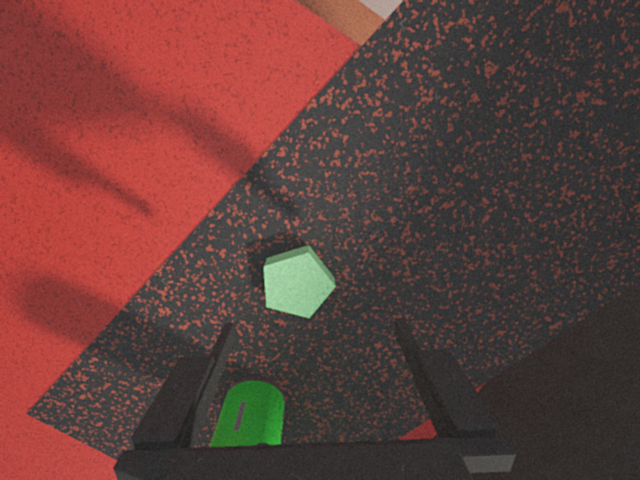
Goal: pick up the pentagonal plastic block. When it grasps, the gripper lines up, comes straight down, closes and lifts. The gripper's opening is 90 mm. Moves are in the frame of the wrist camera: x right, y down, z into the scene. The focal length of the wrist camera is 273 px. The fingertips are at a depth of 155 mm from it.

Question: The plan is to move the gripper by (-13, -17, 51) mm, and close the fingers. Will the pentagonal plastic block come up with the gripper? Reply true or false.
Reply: true

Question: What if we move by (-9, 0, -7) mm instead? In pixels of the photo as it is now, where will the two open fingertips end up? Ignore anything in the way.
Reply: (213, 333) and (380, 328)

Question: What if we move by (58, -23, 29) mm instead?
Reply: (335, 280) and (468, 277)

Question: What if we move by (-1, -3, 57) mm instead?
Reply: (256, 301) and (373, 298)

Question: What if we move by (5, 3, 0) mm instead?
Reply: (244, 334) and (403, 330)
